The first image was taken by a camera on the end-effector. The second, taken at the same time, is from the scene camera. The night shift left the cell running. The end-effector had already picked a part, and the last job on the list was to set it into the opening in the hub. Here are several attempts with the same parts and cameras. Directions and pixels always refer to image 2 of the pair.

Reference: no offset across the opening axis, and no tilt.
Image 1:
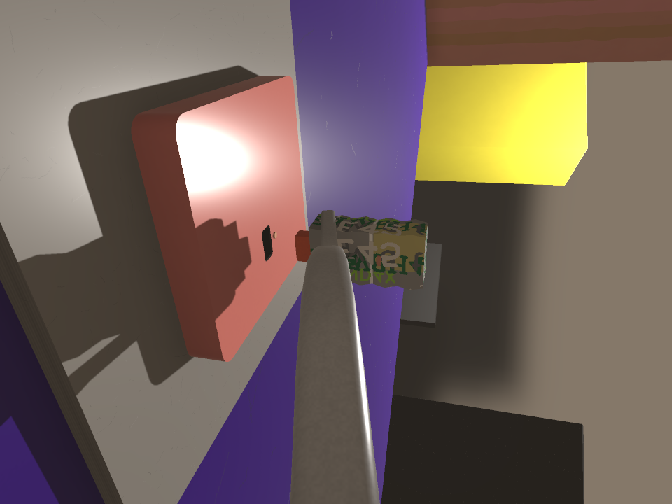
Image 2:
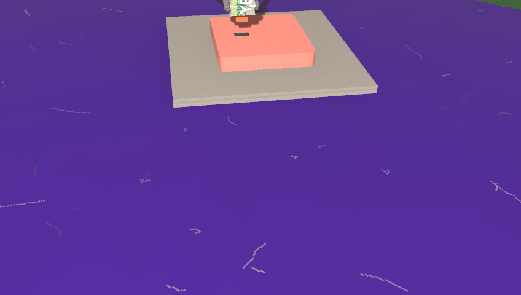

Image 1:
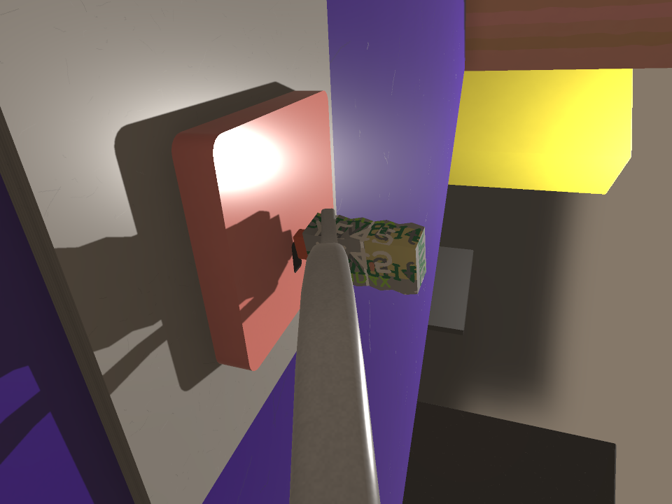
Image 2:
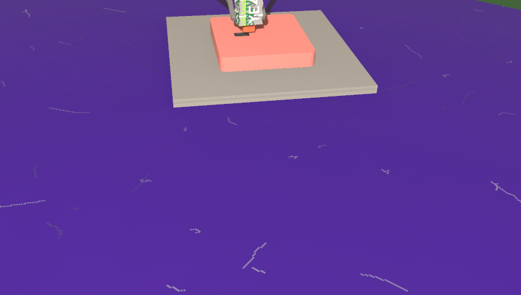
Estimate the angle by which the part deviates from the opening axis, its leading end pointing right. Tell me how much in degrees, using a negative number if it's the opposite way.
-0.5
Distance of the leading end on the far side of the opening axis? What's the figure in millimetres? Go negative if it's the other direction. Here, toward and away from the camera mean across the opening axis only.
+2
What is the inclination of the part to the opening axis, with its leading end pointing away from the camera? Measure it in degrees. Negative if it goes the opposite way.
-5.3
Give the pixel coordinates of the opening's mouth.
[241, 34]
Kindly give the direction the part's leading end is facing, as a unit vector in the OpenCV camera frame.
[-0.03, 0.87, 0.49]

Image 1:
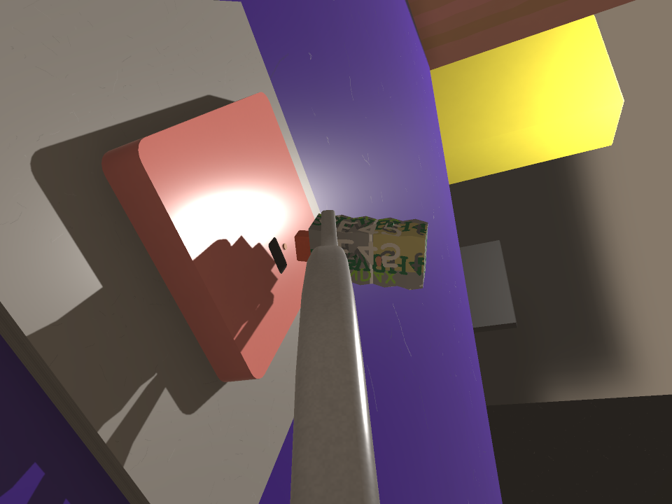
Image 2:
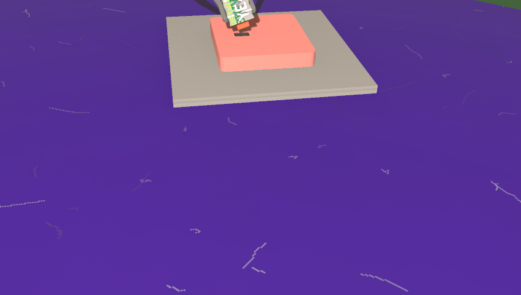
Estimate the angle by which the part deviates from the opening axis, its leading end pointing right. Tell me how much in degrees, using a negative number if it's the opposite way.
+16.9
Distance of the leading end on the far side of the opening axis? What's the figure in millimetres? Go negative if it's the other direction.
-2
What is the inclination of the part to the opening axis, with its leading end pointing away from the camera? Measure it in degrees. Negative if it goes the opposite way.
+2.0
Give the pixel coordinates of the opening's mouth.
[241, 34]
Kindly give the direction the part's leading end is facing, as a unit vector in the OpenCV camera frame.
[0.27, 0.77, 0.58]

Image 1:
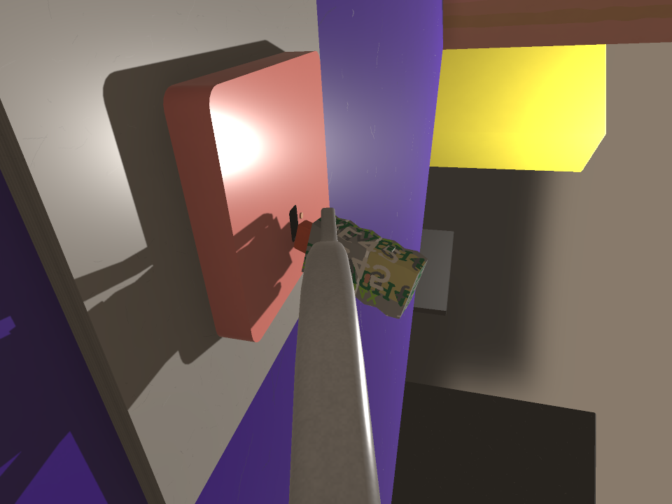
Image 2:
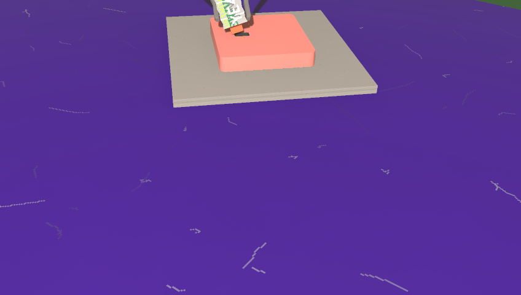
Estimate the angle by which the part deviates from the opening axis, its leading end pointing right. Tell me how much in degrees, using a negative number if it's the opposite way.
+17.6
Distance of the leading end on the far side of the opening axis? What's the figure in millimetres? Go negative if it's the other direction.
0
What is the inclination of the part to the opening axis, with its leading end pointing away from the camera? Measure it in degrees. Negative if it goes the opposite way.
-9.6
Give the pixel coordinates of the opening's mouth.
[241, 34]
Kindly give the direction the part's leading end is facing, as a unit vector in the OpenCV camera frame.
[0.29, 0.86, 0.42]

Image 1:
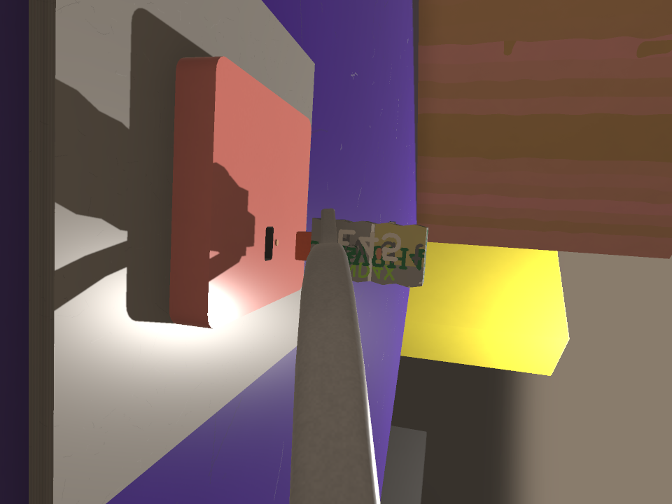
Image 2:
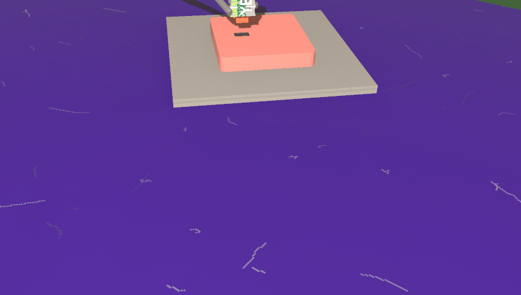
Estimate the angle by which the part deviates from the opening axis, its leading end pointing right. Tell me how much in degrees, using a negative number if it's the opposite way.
+0.3
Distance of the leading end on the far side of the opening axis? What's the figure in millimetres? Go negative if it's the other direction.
0
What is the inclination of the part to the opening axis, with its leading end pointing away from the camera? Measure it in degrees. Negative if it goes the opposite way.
-0.2
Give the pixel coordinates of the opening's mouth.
[241, 34]
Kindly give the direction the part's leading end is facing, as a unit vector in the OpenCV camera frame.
[-0.01, 0.82, 0.57]
